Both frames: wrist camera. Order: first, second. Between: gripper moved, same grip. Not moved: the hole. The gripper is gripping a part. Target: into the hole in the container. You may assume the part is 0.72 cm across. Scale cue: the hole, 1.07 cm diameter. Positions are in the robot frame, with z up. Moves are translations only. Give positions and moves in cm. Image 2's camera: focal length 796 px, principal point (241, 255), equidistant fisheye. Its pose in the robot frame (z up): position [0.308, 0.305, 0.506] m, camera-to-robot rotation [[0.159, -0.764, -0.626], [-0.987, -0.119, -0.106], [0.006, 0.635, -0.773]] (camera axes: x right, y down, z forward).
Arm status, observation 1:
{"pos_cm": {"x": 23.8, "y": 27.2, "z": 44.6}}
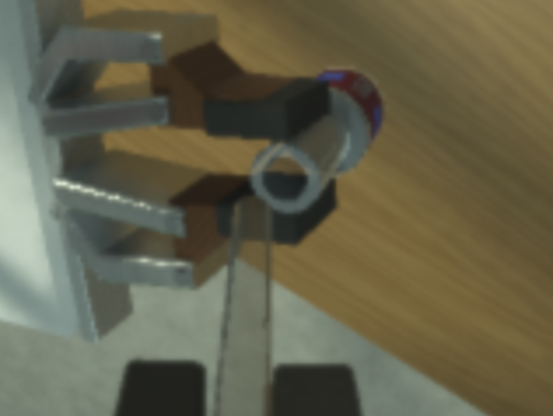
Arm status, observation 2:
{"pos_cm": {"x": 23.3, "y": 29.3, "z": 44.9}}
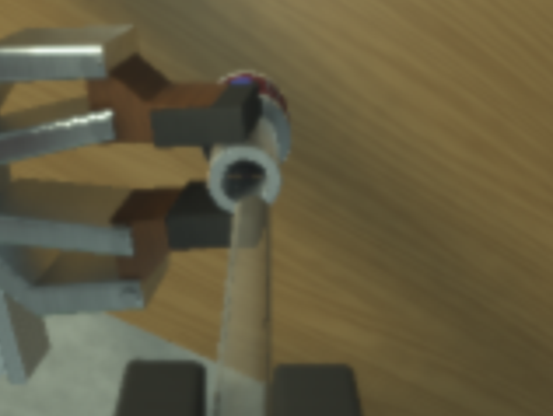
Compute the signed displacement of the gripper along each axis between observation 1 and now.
{"x": -0.5, "y": 2.1, "z": 0.3}

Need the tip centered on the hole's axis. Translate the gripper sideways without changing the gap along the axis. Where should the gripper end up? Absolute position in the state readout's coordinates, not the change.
{"x": 22.9, "y": 29.4, "z": 45.0}
